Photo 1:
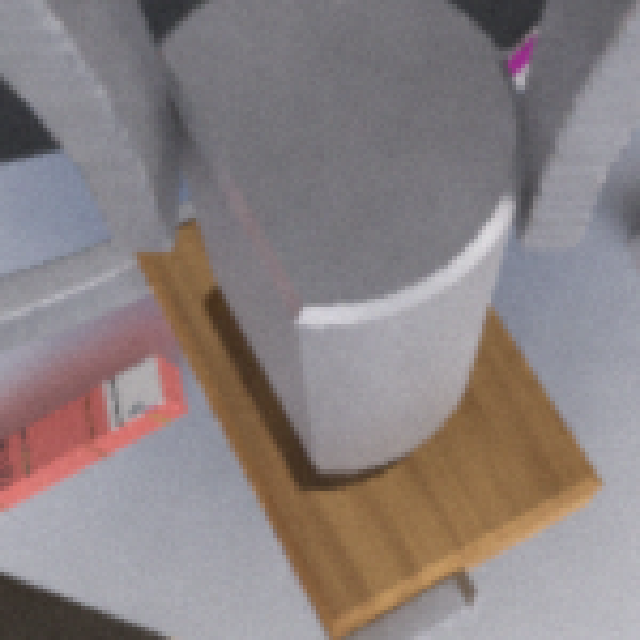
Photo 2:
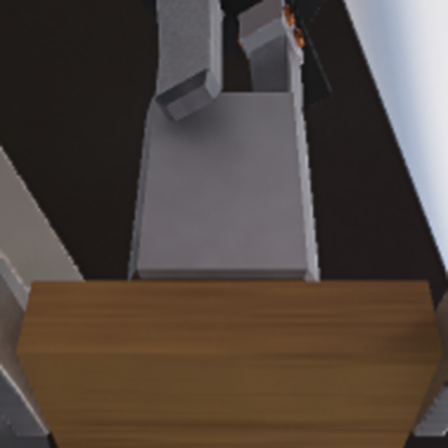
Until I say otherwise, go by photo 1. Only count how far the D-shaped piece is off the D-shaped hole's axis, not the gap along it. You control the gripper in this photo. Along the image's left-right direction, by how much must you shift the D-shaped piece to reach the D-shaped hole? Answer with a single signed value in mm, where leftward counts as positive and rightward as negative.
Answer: +2.7 mm
